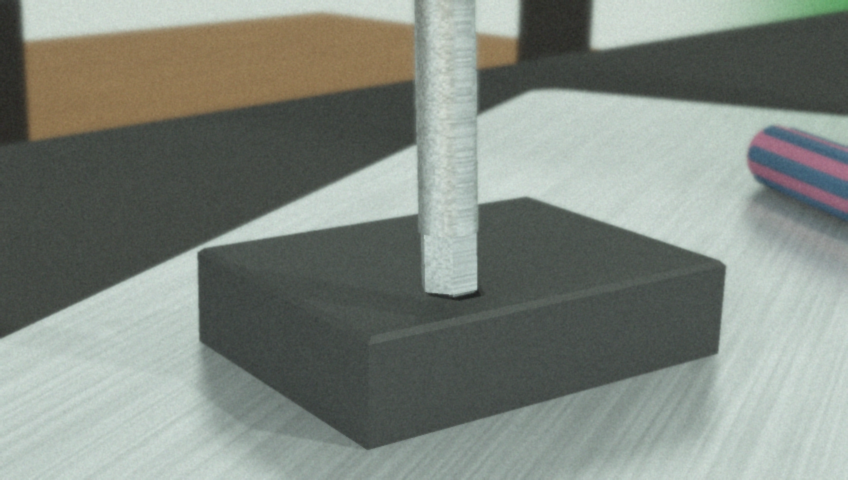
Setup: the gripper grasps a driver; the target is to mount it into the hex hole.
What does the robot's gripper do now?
Swing the driver's upper end 3 deg to the right and 4 deg toward the viewer, pivoting on its leading end. Shift the driver 0.09 cm to the right and 1.17 cm away from the viewer. Then slide it straight in.
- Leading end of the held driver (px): [449, 290]
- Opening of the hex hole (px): [454, 290]
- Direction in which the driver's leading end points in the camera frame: [0.02, 0.98, 0.22]
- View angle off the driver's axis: 75 deg
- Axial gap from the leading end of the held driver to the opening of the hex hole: 0.37 cm
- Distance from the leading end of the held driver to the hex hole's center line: 1.17 cm
